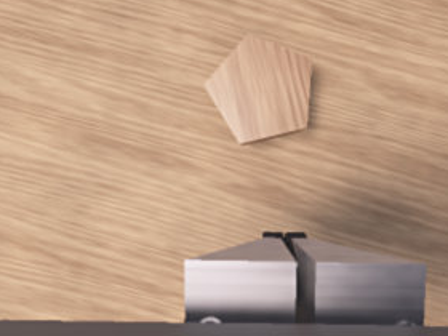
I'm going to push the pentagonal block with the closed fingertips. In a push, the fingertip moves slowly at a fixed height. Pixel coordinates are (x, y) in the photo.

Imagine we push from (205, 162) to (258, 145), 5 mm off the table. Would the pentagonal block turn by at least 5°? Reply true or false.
true
